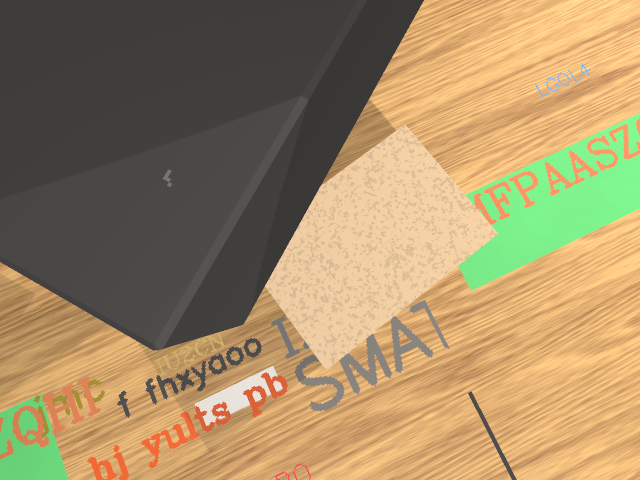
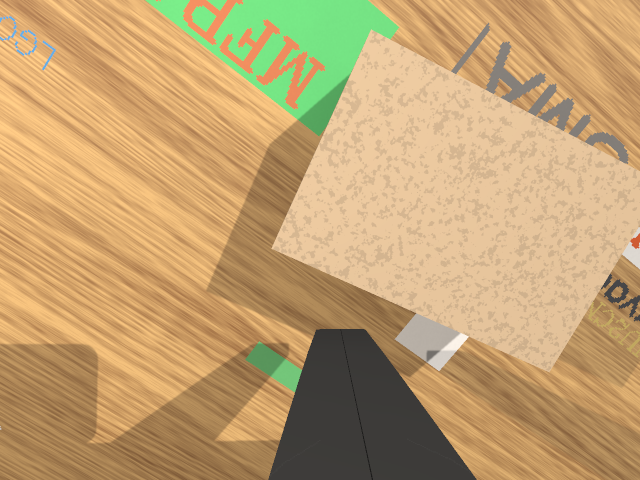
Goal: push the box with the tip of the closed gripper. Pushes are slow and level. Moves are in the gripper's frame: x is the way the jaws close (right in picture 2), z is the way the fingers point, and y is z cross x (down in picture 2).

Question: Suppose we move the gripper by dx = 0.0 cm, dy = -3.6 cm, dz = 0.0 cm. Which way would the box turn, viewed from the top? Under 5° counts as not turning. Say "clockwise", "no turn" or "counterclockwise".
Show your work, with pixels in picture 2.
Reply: The push goes from (340, 334) to (342, 217).
In picture 2, it goes mostly up.
The center of mass is at (440, 207). Projected to the push's height, it's at (456, 212).
The push's line passes left of the center of mass.
Pushing up, left of the center of mass, turns it clockwise.
Answer: clockwise
